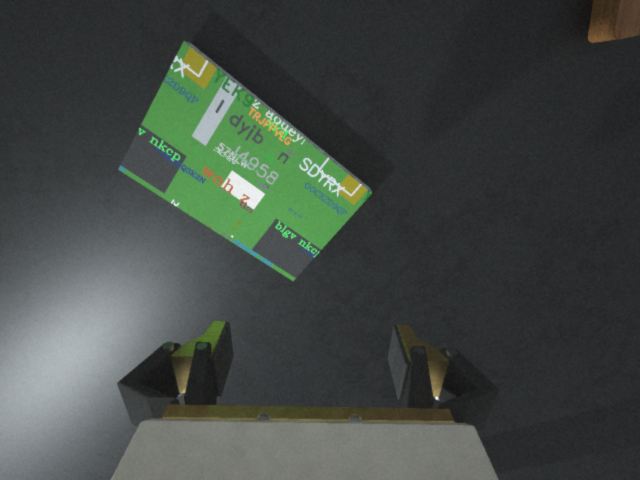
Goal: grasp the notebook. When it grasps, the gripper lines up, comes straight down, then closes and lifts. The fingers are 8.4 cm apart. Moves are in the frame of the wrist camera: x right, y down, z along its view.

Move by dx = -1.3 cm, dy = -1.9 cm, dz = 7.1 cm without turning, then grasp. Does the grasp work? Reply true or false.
false
